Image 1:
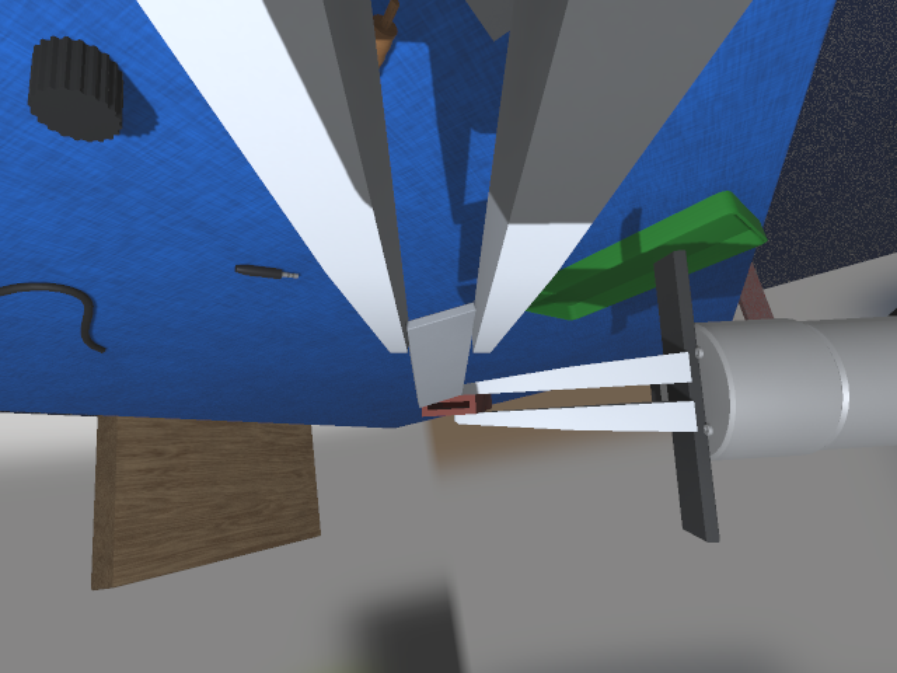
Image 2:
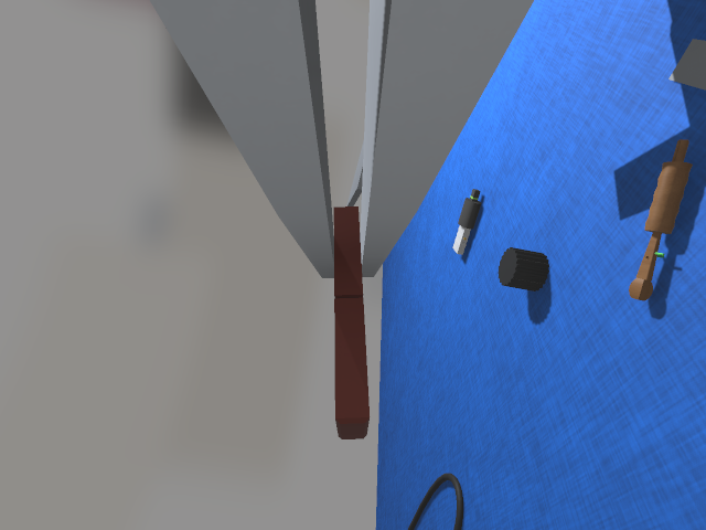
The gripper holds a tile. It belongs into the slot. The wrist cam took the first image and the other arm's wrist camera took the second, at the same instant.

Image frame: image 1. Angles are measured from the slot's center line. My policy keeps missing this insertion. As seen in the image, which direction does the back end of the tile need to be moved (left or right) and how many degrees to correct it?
Left, 12 degrees
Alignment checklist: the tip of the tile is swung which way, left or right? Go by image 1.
left
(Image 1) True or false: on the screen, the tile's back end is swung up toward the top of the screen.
True
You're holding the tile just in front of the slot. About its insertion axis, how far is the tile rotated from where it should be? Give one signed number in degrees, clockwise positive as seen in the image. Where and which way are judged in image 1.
-16°
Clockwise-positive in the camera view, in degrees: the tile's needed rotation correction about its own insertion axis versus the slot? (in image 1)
16°
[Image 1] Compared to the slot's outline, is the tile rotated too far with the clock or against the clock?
against
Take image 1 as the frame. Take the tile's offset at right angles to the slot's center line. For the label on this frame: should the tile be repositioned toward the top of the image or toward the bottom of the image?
Bottom
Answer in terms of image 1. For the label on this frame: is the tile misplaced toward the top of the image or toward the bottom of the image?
Top
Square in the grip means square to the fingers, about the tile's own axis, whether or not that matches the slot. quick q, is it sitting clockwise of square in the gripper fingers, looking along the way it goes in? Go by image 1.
no
